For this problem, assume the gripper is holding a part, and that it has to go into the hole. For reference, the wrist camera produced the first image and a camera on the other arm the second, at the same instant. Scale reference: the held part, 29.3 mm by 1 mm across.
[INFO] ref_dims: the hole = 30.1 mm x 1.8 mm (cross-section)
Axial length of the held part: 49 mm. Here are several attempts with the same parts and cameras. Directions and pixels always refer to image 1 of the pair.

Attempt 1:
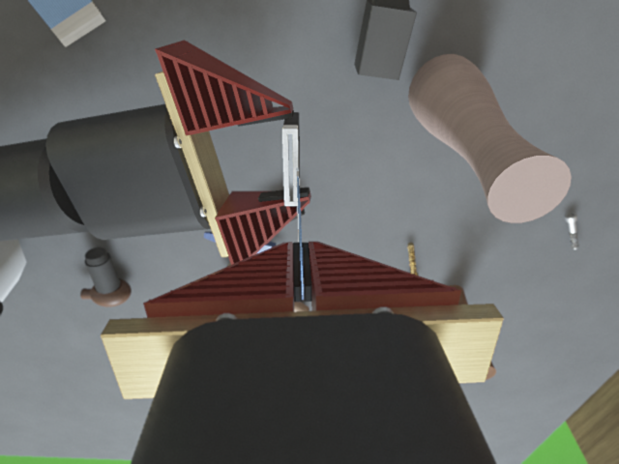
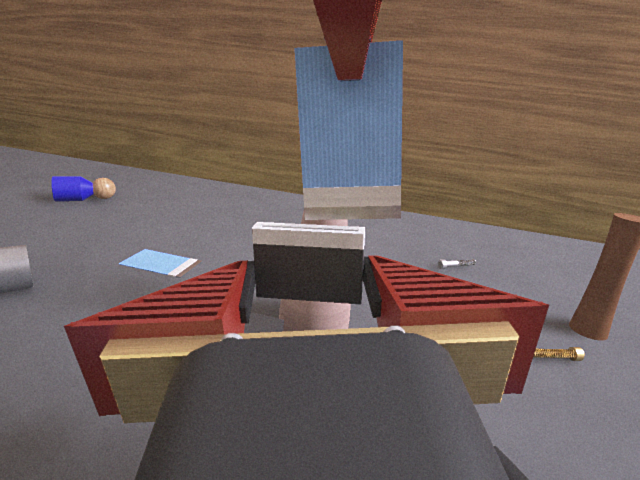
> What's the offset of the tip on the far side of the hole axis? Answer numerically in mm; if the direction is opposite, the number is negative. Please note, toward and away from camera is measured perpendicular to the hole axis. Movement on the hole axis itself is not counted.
13
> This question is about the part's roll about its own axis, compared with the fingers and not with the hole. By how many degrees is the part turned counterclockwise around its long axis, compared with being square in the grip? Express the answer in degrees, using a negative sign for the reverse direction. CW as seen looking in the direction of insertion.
0
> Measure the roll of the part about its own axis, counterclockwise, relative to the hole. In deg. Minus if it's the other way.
1
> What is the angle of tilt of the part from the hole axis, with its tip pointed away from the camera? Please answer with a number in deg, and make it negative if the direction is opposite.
4

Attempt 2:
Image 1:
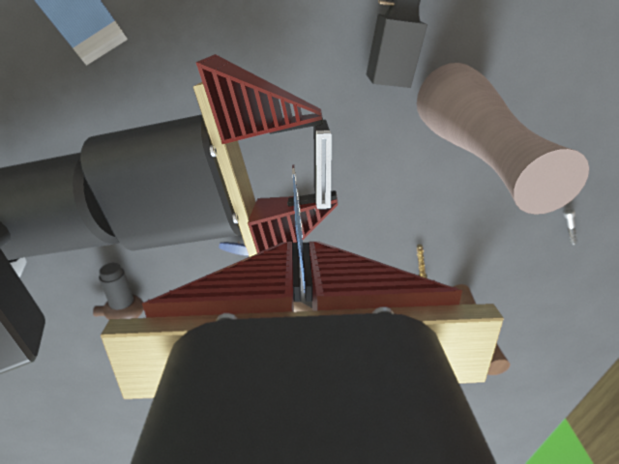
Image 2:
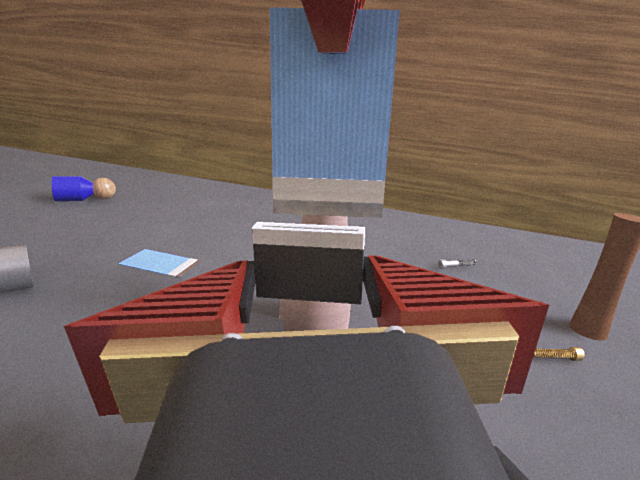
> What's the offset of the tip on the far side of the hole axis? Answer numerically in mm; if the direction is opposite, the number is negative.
6
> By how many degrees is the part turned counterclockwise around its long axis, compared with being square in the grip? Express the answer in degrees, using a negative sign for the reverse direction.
5
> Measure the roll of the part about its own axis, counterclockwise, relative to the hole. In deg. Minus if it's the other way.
5
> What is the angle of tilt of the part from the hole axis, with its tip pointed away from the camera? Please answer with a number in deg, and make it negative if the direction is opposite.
-1
